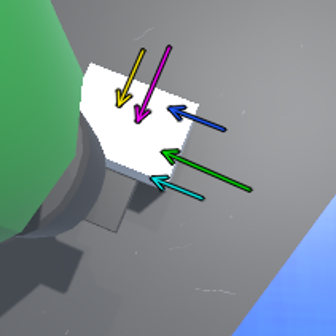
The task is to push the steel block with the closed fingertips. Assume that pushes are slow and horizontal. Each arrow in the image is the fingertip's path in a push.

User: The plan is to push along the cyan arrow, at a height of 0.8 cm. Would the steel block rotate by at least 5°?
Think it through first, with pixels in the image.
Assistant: The push goes from (202, 198) to (152, 178).
In the image, it goes mostly left.
The center of mass is at (130, 131). Projected to the push's height, it's at (132, 137).
The push's line passes below the center of mass.
Pushing left, below the center of mass, turns it clockwise.
Answer: Yes.
